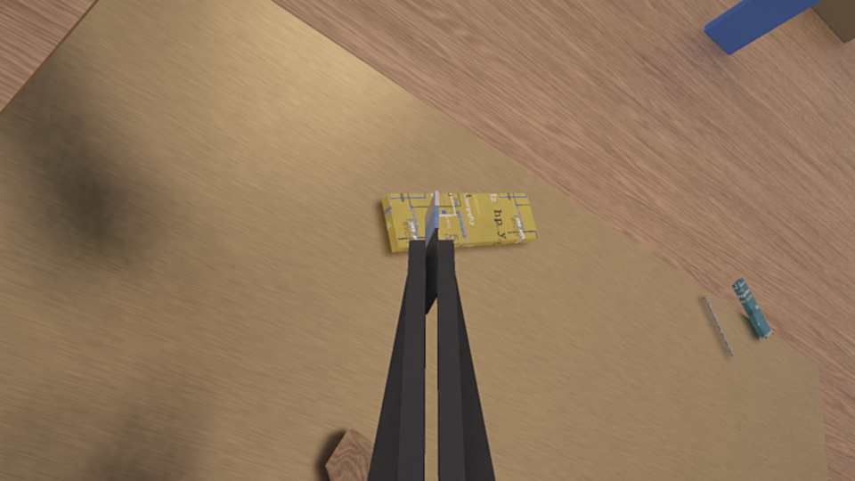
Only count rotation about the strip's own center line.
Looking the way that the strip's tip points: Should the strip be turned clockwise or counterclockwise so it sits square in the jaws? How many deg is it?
14° counterclockwise

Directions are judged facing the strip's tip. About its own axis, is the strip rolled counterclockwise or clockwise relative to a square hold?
counterclockwise

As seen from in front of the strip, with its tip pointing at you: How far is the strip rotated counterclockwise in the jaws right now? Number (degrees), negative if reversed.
14
